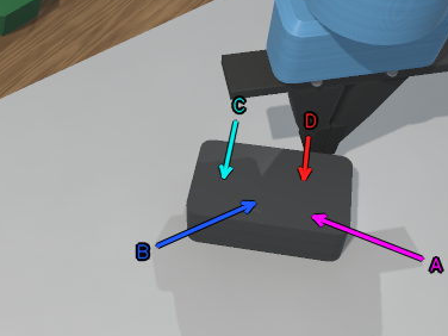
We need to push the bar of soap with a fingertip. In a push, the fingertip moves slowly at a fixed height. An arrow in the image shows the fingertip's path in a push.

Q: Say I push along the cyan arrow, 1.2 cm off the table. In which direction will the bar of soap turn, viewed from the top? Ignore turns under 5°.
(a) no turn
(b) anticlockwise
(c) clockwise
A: b
